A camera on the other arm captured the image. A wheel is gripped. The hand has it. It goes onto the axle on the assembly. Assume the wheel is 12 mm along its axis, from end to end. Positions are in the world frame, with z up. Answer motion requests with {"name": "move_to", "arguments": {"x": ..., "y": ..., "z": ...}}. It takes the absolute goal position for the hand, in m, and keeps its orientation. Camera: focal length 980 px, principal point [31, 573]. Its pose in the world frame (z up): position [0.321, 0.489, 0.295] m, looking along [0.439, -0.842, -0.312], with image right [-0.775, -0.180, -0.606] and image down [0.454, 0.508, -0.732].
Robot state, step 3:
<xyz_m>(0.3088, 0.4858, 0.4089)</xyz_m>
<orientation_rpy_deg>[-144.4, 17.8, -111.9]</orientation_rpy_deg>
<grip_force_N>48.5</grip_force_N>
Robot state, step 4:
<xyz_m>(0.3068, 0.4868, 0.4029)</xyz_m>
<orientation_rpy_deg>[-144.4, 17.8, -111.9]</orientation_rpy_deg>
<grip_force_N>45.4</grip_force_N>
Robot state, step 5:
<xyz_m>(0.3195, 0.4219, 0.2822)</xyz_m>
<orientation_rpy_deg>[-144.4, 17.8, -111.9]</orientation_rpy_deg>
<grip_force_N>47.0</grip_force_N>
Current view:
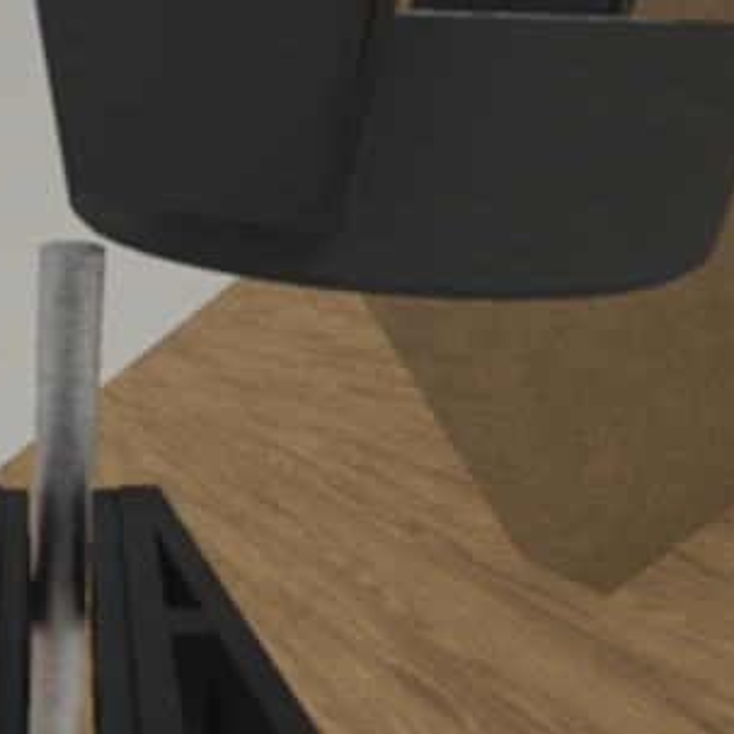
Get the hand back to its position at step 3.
{"name": "move_to", "arguments": {"x": 0.3088, "y": 0.4858, "z": 0.4089}}
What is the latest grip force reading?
47.0 N
